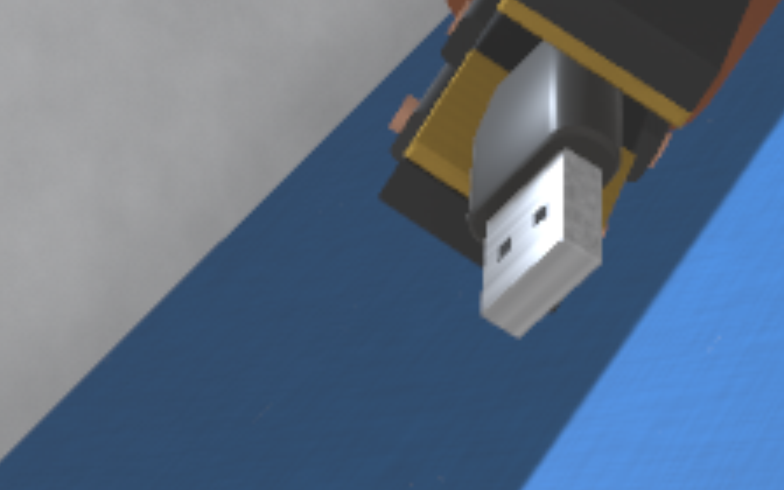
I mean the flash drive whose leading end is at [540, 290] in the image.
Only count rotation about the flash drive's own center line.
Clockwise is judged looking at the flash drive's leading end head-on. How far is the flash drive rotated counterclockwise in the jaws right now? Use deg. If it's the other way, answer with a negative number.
-10.4
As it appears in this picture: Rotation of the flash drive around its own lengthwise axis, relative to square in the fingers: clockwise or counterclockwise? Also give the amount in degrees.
clockwise, 10.4°
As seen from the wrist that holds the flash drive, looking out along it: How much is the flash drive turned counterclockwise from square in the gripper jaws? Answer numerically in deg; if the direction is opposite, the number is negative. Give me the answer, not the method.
10.4
